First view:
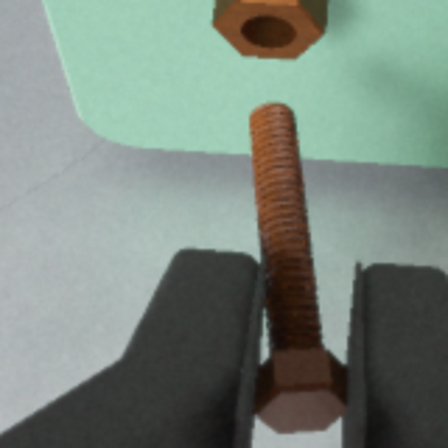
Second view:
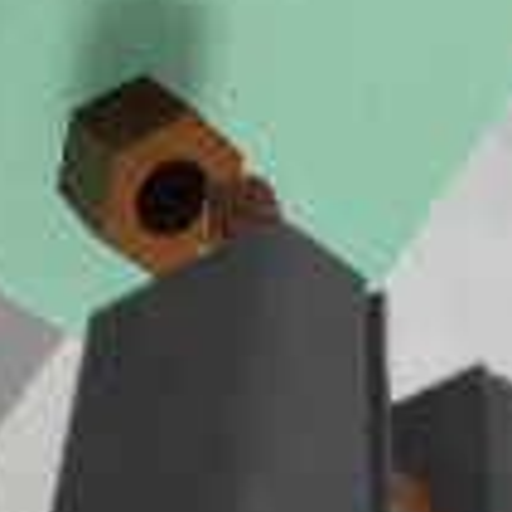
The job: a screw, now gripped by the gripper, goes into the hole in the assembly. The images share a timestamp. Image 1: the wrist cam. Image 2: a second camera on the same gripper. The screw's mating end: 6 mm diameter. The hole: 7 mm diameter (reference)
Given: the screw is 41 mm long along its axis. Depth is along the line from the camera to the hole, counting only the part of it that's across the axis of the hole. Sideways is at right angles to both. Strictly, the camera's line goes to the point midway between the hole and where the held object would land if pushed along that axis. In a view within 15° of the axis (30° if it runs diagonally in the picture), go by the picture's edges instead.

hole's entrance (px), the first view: (268, 32)
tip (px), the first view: (272, 117)
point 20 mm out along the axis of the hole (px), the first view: (256, 173)
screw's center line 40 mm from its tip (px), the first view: (301, 402)
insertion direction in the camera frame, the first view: [0.06, -0.89, 0.44]
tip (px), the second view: (240, 204)
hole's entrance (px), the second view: (173, 197)
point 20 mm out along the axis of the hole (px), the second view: (276, 305)
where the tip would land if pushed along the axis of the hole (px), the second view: (189, 155)
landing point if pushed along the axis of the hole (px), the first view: (277, 49)

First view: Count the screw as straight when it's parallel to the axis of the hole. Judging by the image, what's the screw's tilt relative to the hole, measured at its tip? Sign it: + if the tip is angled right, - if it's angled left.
-8°

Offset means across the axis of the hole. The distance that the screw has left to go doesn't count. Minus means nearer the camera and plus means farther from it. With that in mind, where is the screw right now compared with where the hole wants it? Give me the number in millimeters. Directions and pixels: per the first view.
+3.5 mm

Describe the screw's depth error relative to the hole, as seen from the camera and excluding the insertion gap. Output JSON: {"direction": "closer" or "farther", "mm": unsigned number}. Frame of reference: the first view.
{"direction": "farther", "mm": 3.5}

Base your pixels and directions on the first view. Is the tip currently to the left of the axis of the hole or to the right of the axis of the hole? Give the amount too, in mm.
right, 1.3 mm

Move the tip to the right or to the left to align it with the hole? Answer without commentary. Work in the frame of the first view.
left

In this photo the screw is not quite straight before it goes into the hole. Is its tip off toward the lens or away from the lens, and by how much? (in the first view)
Away from the lens, 14°

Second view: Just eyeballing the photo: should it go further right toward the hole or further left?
It should go further left.

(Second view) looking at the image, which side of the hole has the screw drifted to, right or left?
right

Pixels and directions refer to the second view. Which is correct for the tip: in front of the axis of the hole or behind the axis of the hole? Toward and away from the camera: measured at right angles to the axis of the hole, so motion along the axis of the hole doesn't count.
in front

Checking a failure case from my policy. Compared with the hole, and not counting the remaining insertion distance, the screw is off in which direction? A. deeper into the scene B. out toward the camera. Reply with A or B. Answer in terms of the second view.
B
